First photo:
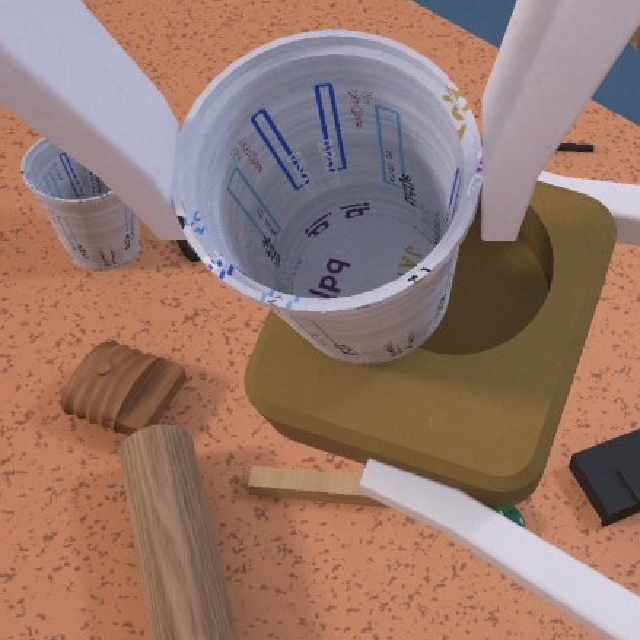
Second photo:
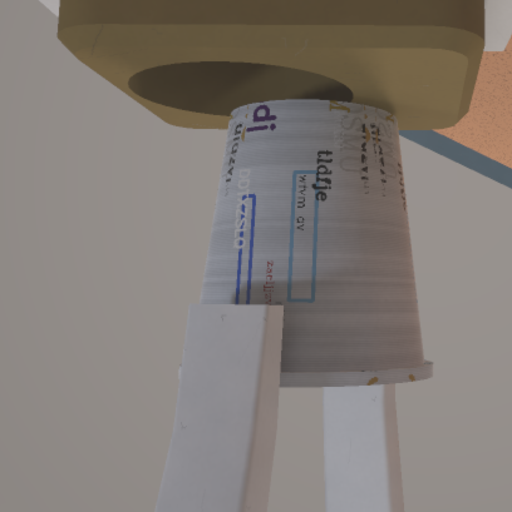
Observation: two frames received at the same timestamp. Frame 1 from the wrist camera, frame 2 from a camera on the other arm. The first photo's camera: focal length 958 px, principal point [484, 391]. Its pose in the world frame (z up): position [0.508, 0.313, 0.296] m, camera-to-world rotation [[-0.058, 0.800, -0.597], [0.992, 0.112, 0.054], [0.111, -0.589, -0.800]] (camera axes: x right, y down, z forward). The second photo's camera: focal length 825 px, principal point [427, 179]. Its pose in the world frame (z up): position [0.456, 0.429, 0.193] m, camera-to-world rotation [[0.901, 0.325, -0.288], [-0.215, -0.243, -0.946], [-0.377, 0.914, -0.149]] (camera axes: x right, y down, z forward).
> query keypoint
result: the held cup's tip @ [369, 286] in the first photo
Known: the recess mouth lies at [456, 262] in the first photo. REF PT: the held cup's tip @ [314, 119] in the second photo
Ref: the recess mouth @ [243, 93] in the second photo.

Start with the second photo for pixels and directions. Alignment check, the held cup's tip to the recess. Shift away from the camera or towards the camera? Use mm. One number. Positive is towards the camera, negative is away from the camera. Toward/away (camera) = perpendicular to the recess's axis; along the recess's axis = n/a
11.2
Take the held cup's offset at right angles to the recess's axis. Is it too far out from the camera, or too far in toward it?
Too far out from the camera, 11.2 mm.
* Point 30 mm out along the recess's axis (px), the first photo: [448, 182]
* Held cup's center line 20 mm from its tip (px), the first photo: [352, 238]
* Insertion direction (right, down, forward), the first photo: [0.01, 0.27, 0.96]
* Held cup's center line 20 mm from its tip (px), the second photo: [312, 234]
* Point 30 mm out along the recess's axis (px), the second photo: [236, 284]
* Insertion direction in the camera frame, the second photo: [0.00, -0.99, 0.15]
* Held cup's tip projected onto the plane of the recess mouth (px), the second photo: [314, 112]
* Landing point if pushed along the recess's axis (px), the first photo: [370, 289]
